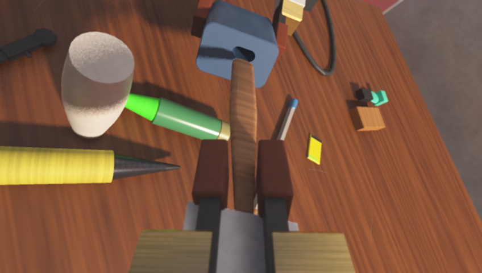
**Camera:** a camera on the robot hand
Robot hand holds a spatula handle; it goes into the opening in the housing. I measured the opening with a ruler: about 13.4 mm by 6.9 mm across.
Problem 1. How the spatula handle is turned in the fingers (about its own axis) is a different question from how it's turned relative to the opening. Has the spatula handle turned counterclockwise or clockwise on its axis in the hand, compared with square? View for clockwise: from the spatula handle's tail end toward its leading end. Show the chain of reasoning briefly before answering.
Across its leading end, its midline runs from (236, 60) to (248, 64)
Square in the fingers, that would run from (236, 62) to (249, 62)
So it's rolled about 19° clockwise
=> Clockwise

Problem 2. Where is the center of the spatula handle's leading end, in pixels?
(242, 62)

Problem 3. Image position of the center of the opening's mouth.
(243, 54)

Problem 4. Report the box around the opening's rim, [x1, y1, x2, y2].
[231, 46, 255, 61]

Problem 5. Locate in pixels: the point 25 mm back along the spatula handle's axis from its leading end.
(242, 86)

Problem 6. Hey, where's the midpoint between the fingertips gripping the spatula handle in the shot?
(242, 159)

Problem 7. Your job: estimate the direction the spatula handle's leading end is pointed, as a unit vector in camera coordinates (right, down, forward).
[0.00, -0.65, 0.76]

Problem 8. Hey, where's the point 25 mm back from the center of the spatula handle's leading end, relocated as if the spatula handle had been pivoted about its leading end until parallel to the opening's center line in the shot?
(242, 85)

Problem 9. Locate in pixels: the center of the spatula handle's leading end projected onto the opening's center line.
(243, 61)

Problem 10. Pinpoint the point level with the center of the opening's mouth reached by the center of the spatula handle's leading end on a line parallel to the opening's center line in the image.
(242, 55)
